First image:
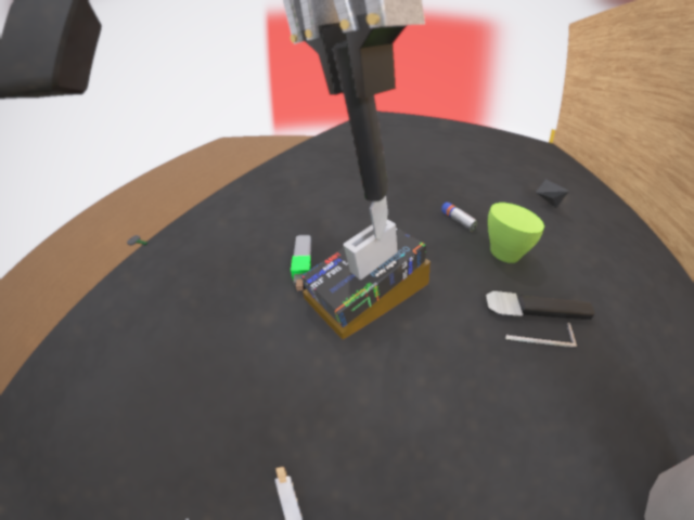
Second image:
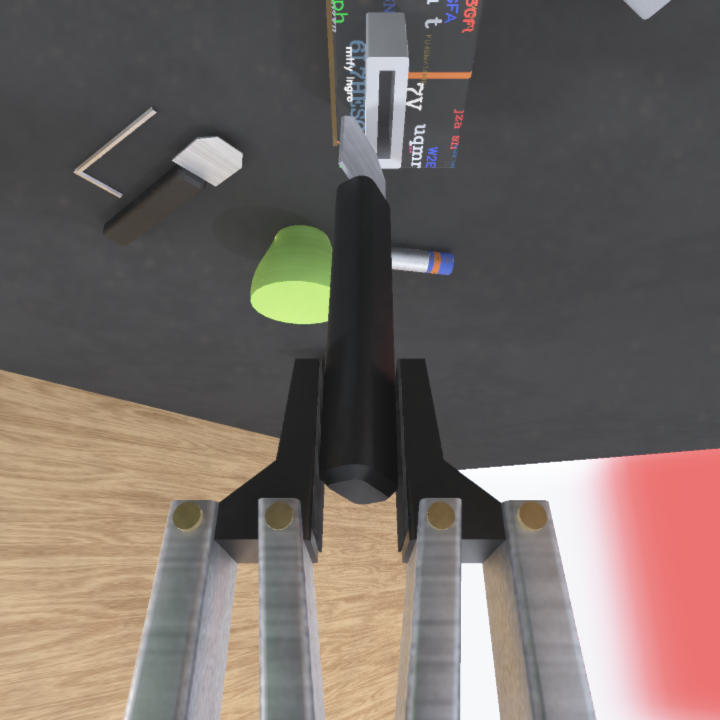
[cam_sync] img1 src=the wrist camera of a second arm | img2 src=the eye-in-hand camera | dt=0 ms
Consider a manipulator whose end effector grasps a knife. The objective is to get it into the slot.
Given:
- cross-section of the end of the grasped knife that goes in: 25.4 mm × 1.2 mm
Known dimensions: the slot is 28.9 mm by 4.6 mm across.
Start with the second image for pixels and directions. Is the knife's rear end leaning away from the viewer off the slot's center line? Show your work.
If it were straight, the knife would be seen about 34° from end-on
It's seen about 32° from end-on
Its rear end leans 34 - 32 = 2° toward the viewer, so its tip points away from the viewer
=> No

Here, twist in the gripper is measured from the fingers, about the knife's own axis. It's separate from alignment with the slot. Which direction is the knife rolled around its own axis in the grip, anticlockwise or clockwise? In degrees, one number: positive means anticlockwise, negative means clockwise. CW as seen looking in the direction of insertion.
+30

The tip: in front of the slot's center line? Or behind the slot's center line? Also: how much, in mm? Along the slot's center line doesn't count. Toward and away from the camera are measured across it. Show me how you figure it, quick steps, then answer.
The second image: tip at [364, 136], slot at [385, 118]
The first image: tip at [382, 233], slot at [369, 234]
Let g be the gap along the axis, d the offset away from the second image's camera, and s the offset to the right in the second image
s ≈ -6.5 mm
In the second image it looks 4.7 mm out along the axis: 0.53 g + 0.84 d + 0.03 s = 4.7
In the first image it looks -0.7 mm out along the axis: 0.76 g + 0.41 d + 0.51 s = -0.7
Solving: g = 0.5 mm, d = 5.5 mm
=> Behind, 5.5 mm

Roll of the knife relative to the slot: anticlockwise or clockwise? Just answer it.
Anticlockwise

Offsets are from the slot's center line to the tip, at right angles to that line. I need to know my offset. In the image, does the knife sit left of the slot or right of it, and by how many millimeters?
Left of it, 6.5 mm

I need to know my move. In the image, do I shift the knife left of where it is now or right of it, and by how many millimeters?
Right of it, 6.5 mm

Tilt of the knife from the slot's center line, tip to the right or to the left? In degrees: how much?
Right, 1 degree
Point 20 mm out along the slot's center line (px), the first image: [365, 209]
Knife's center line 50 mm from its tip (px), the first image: [372, 165]
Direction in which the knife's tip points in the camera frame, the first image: [0.20, 0.66, 0.72]
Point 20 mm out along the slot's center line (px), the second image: [387, 159]
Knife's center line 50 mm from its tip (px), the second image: [362, 246]
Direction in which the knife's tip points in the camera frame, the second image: [0.02, -0.82, 0.57]
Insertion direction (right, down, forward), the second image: [0.00, -0.84, 0.54]
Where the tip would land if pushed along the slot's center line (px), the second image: [364, 135]
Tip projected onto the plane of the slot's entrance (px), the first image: [382, 233]

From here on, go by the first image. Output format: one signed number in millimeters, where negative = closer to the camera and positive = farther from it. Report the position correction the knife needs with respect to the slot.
1.4

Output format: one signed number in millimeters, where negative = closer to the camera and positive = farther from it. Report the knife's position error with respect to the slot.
-1.4
